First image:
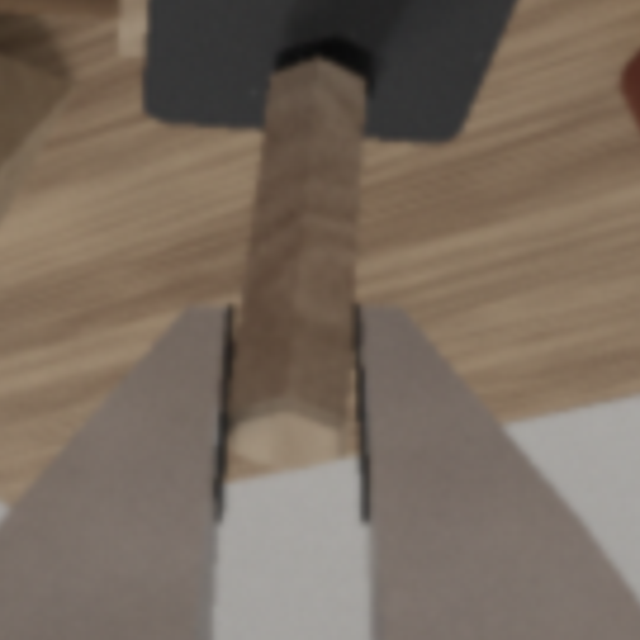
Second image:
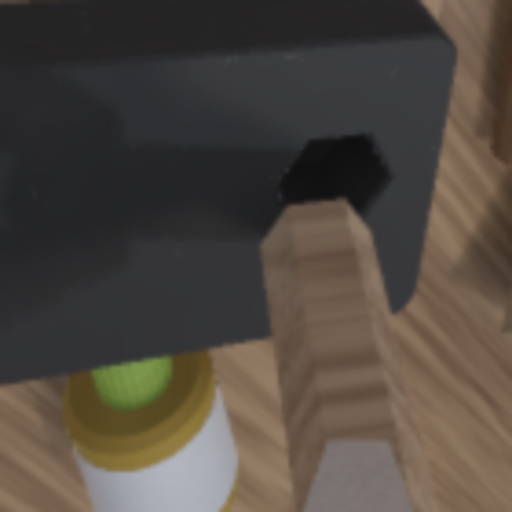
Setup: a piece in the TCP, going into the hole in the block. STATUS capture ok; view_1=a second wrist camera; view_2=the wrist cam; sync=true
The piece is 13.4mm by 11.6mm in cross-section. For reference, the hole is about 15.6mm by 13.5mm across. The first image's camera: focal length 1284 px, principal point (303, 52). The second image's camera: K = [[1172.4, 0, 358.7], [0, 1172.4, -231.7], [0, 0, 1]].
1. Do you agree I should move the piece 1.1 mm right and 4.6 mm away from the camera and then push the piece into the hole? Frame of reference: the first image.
Not yet. Tilt the piece's back end 4° right and 10° away from the camera, pivoting on its tip. Roll it 8° clockwise, as seen from its back end. Then make that move, and push it straight in.
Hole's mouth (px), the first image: (326, 75)
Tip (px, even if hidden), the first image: (318, 92)
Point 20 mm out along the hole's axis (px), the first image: (328, 208)
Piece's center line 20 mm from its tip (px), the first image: (307, 216)
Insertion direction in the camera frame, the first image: [0.00, -0.80, 0.61]
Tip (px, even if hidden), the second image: (314, 233)
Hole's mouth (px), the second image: (333, 184)
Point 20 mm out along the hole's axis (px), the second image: (392, 298)
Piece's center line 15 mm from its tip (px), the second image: (334, 337)
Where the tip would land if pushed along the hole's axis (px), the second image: (299, 200)
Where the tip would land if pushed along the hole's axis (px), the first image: (318, 53)
